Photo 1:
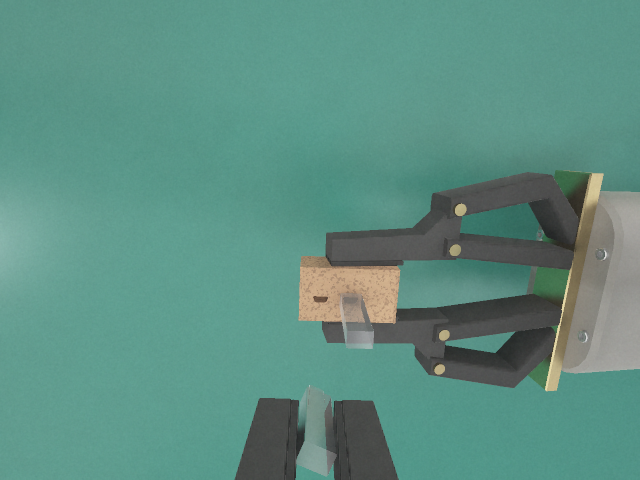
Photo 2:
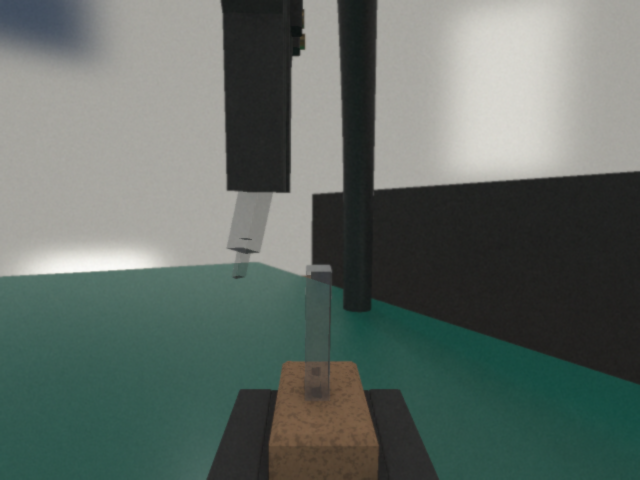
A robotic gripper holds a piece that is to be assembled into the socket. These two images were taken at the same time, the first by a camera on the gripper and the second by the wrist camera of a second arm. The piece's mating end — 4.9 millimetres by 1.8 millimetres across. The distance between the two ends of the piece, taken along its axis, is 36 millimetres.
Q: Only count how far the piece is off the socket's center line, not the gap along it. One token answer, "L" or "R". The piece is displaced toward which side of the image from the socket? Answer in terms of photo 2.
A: L

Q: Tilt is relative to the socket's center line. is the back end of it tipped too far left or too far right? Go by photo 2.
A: right

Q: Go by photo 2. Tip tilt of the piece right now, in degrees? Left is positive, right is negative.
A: +12°

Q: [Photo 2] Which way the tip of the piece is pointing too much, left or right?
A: It points too much to the left.

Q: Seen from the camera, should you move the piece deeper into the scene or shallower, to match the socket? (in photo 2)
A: Shallower

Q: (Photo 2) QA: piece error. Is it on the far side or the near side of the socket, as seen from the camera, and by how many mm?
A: Far side, 2.9 mm
